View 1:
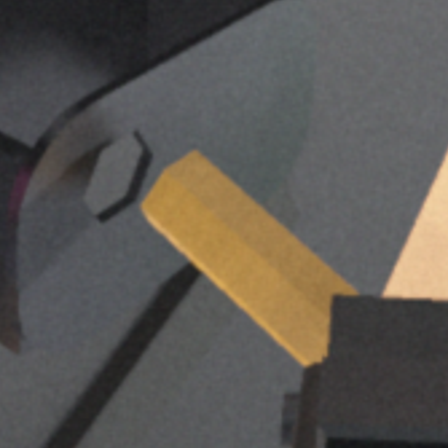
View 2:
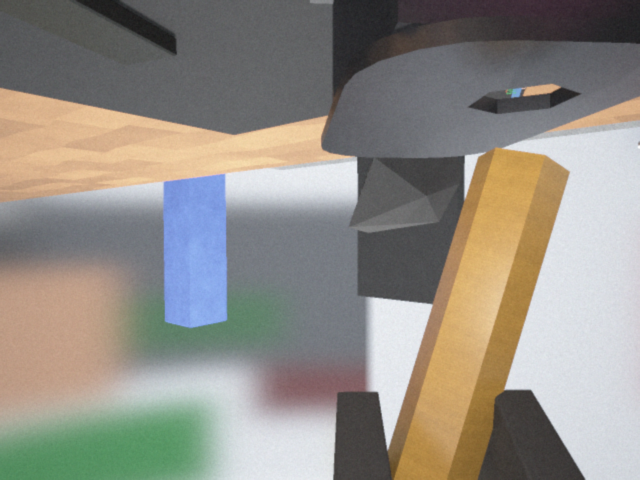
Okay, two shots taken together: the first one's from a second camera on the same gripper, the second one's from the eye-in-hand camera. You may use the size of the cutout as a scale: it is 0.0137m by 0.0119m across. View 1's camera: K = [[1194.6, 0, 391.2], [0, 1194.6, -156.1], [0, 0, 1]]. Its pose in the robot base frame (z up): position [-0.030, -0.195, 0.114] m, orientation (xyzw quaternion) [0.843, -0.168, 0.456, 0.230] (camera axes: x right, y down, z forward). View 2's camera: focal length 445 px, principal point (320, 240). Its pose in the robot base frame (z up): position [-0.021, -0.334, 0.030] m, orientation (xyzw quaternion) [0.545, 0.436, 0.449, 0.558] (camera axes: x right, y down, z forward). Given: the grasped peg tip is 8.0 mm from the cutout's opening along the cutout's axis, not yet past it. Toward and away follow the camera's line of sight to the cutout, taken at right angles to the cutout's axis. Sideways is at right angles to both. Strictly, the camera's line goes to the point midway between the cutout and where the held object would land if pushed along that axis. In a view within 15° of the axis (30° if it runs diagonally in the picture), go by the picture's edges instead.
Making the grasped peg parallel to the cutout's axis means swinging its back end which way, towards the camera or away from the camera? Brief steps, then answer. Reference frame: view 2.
If it were straight, the grasped peg would be seen about 83° from end-on
It's seen about 73° from end-on
Its back end leans 83 - 73 = 10° towards the camera, so its leading end points away from the camera
So: Away

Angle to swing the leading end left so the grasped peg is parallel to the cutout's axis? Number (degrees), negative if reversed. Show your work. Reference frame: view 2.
Leading end at (522, 163)
30 mm back along its center line: (457, 375)
If it were straight, that would be at (520, 382)
The difference has a component of 60.8 px left
At about 7.9 px/mm, that's 60.8 / 7.9 = 7.7 mm
Its back end leans asin(7.7 / 30) = 15° that way, so its leading end points right
So: 15

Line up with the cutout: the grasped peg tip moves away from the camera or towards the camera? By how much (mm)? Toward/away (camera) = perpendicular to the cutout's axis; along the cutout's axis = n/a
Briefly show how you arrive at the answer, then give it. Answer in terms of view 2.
View 2: leading end at (522, 163), cutout at (521, 100)
View 1: leading end at (172, 185), cutout at (119, 176)
Let g be the gap along the axis, d the offset away from view 2's camera, and s the offset to the right in view 2
s ≈ 0.1 mm
In view 2 it looks 8.3 mm out along the axis: 0.97 g + 0.25 d = 8.3
In view 1 it looks -2.1 mm across the axis (down is positive): -0.95 d - 0.31 s = -2.1
Solving: g = 8.0 mm, d = 2.2 mm
So: Towards, 2.2 mm
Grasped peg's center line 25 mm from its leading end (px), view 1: (306, 306)
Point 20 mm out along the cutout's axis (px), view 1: (231, 232)
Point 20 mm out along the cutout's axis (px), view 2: (520, 252)
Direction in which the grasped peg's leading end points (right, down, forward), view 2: [0.30, -0.95, 0.03]
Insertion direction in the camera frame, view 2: [0.00, -1.00, -0.03]
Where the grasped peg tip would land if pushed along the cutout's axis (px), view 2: (522, 104)
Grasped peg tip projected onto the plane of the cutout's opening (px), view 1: (128, 163)

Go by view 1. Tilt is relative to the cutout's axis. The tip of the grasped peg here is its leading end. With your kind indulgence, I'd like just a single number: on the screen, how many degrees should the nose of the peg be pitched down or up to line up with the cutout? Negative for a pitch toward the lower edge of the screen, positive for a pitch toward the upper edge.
-14°

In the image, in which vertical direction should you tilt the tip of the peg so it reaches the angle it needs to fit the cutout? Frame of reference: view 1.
Down
